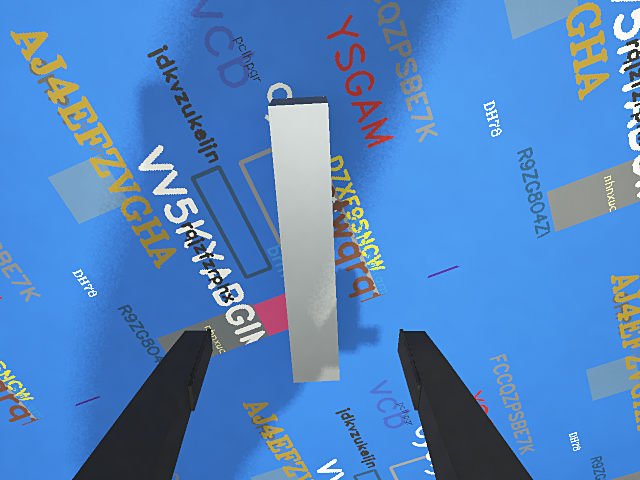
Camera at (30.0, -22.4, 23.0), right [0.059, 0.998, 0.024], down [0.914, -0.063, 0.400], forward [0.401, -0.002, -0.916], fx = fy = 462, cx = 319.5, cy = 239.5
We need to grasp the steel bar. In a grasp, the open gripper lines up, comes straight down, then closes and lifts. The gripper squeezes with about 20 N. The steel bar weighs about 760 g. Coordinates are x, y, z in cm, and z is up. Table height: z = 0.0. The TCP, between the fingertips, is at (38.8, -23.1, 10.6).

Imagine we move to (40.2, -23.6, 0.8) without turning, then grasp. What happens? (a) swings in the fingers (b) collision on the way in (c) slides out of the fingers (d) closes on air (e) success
e
